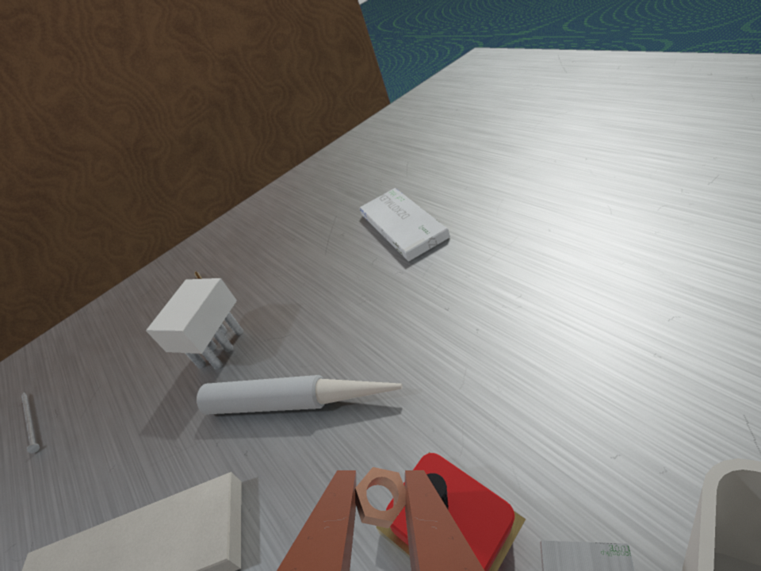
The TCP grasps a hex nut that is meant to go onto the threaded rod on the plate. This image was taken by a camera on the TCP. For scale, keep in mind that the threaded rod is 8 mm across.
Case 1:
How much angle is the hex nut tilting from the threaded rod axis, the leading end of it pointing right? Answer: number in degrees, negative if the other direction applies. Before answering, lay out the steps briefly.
Leading end at (378, 501)
10 mm back along its center line: (384, 489)
If it were straight, that would be at (373, 490)
The difference has a component of 11.3 px right
At about 3.85 px/mm, that's 11.3 / 3.85 = 2.9 mm
Its tail end leans asin(2.9 / 10) = 17° that way, so its leading end points left
Answer: -17
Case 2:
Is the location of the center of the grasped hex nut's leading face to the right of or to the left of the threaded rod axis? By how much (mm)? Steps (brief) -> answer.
Leading end at (378, 501), threaded rod at (433, 486)
Gap along the axis ≈ 3.7 mm
Pushed straight on, it lands at (380, 505)
Its miss has a component of 56.1 px left
Scale that way ≈ 3.53 px/mm
Offset = 56.1 / 3.53 = 15.9 mm
Answer: 15.9 mm left
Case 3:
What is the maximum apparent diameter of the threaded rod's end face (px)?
28
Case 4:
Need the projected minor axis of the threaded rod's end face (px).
27
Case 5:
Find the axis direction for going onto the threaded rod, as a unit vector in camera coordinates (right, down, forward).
[0.13, 0.63, 0.76]
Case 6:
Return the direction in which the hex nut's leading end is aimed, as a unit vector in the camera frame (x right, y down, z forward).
[-0.17, 0.64, 0.75]
